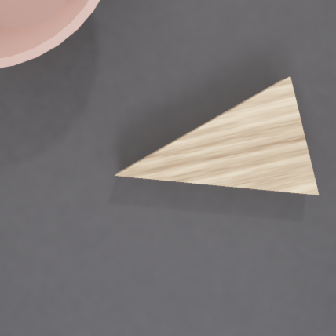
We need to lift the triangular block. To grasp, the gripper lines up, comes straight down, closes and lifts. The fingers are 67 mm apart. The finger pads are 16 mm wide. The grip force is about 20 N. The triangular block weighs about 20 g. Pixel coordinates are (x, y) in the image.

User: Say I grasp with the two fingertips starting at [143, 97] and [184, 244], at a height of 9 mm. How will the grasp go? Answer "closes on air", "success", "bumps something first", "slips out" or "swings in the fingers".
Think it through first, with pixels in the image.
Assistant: Way in: clear.
The fingers overlap it by 6 mm from their tips.
Width at the pads: 17 mm
Once gripped, the pads press on it about 15° from head-on.
Weight: about 20 g
Center of mass: [238, 147], 34 mm horizontally from the middle of where it's gripped
The pads can hold that.
Answer: success
